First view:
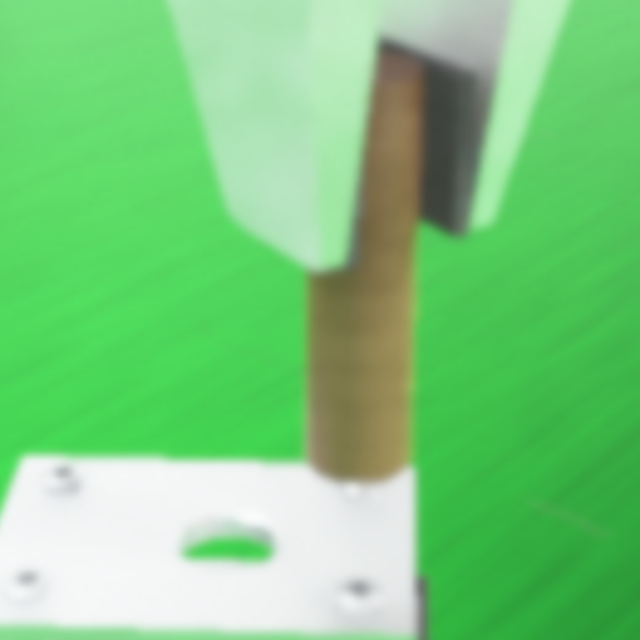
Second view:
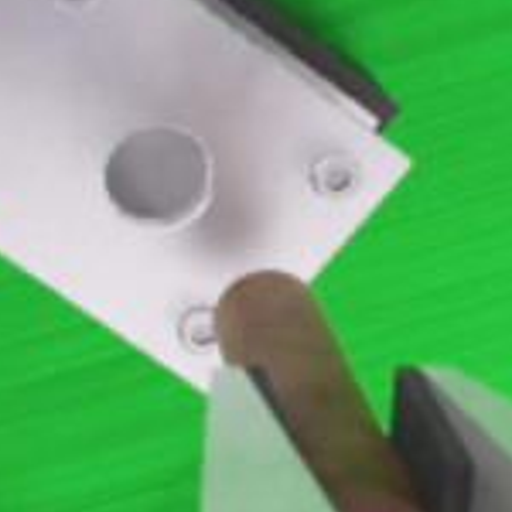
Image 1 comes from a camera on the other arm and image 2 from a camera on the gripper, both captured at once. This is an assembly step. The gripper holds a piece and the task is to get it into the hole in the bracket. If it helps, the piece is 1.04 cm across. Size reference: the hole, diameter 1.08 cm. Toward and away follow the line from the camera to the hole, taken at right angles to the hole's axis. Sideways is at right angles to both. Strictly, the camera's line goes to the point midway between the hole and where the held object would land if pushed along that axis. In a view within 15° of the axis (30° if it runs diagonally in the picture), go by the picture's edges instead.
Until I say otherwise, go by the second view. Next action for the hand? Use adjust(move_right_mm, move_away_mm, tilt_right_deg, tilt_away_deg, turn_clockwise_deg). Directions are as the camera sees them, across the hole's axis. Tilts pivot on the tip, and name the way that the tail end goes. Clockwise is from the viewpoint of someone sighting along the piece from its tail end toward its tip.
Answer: adjust(-4.9, -12.7, 0, 0, 0)
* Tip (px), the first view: (357, 459)
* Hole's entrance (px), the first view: (228, 541)
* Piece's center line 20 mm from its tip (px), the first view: (360, 274)
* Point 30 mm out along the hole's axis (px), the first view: (221, 277)
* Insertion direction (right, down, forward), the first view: [0.00, 0.87, 0.49]
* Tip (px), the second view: (266, 319)
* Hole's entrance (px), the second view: (157, 179)
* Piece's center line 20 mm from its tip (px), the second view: (309, 422)
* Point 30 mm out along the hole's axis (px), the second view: (200, 305)
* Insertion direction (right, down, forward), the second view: [0.00, -0.32, 0.95]
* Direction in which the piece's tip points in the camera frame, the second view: [0.00, -0.32, 0.95]
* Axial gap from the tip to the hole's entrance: 11.7 mm
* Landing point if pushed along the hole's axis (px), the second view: (245, 270)
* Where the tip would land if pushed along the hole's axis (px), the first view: (356, 557)
